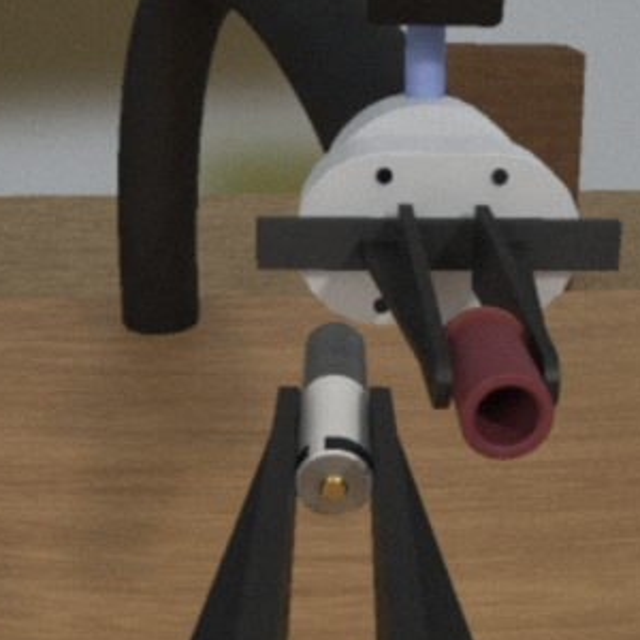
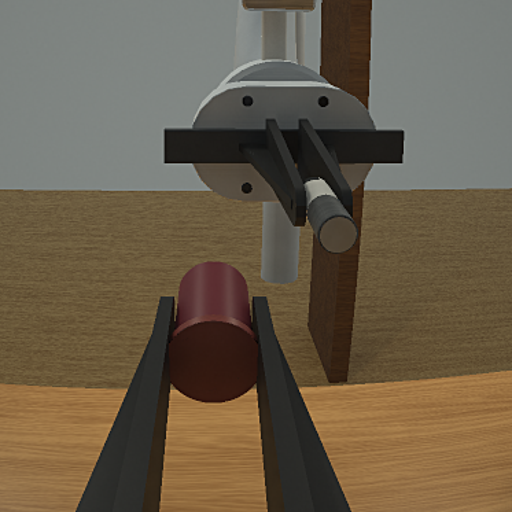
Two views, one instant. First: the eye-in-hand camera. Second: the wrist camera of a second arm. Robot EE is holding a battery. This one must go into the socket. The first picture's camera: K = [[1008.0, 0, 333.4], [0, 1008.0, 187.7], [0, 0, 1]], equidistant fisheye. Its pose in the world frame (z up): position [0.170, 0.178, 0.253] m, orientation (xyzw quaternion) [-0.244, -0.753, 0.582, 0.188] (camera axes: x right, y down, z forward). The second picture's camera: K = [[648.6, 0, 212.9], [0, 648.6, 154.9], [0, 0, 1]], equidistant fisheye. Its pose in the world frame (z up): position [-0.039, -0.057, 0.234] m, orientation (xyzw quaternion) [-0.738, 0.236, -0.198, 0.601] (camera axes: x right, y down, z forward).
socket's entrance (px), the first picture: (507,418)
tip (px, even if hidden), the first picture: (335,349)
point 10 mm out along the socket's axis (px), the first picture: (517,442)
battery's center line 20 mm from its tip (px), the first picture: (334,402)
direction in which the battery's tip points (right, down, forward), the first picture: [0.01, -0.27, 0.96]
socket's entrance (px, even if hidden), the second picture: (213,292)
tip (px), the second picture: (338,235)
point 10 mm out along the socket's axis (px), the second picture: (213,275)
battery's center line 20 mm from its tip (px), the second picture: (325,213)
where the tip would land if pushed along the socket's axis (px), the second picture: (339,238)
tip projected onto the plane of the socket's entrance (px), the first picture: (335,344)

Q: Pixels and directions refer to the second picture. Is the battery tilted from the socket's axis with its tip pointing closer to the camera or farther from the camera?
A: closer

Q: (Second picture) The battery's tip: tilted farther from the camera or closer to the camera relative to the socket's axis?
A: closer

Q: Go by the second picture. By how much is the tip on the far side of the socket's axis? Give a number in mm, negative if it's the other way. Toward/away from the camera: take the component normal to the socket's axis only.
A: -6.8

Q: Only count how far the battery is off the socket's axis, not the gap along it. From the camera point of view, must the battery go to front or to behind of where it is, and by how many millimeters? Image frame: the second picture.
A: To behind, 6.8 mm

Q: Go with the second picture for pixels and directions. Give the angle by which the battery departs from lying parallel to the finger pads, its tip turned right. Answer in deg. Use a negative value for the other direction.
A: 0

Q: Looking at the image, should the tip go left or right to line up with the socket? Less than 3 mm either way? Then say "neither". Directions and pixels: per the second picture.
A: left

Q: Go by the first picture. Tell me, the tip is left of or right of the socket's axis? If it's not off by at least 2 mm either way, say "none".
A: left
